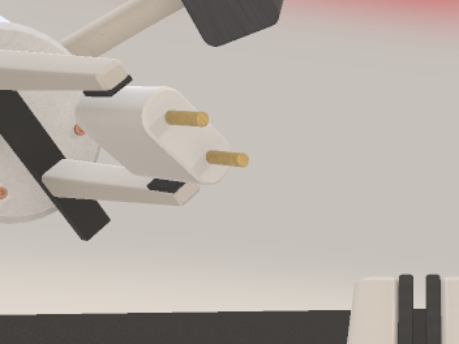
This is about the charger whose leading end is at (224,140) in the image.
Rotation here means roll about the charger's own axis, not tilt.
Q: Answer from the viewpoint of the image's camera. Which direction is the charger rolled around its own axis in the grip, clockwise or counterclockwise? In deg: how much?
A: 15° counterclockwise

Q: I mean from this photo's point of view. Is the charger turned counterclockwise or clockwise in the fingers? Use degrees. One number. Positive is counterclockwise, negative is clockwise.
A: 15

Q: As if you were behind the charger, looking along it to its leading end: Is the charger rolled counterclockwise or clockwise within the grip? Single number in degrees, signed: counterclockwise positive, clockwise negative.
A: -15
